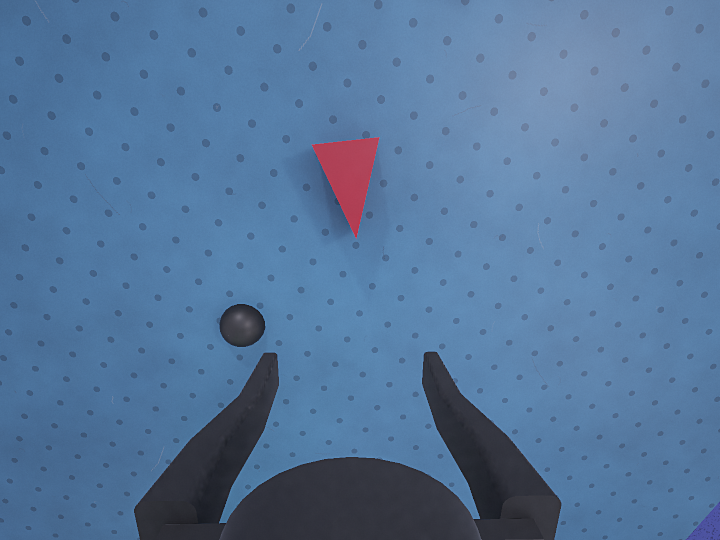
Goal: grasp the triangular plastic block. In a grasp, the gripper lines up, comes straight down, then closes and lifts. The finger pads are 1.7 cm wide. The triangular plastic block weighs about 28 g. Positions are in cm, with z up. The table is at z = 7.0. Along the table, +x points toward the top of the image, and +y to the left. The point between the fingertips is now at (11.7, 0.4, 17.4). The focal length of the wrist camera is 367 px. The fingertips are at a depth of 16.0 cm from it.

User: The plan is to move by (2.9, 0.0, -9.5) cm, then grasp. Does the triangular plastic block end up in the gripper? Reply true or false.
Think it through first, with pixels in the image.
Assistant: Open fingertips: (302, 253) and (397, 253)
Their height above the table: 0.9 cm
Way in: clear.
Between the pads: nothing. They close 0.5 cm to the side of it.
Answer: false

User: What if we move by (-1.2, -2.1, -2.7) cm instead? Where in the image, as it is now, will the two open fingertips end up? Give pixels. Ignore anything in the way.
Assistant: (330, 361) and (451, 361)

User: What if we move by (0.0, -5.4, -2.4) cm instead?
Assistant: (394, 342) and (519, 341)

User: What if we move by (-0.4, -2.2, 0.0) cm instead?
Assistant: (328, 376) and (471, 376)

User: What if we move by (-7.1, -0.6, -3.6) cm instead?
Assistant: (307, 443) and (415, 442)

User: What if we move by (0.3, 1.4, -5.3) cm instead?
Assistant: (271, 315) and (381, 315)

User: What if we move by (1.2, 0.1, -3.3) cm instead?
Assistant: (288, 313) and (410, 313)

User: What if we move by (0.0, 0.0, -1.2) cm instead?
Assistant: (283, 355) and (417, 355)
